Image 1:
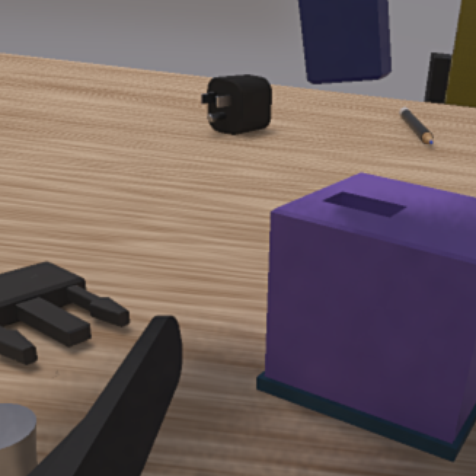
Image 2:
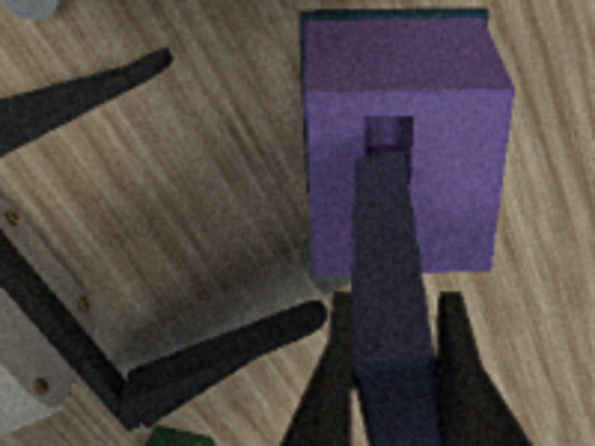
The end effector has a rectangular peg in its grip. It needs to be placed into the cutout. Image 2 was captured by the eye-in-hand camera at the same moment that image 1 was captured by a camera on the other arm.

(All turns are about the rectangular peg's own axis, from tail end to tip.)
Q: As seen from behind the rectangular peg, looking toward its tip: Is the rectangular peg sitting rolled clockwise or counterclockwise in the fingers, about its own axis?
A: Counterclockwise
